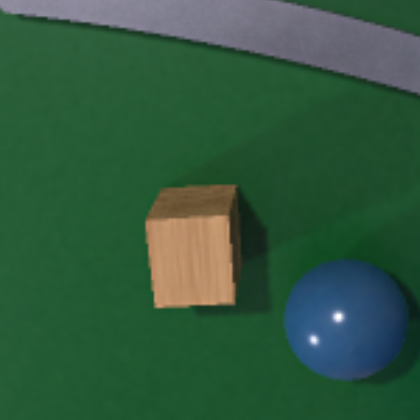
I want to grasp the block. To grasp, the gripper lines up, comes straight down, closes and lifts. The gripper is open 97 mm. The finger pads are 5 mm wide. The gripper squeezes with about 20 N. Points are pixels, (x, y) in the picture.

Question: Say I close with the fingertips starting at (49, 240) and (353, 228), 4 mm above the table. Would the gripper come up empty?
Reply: No
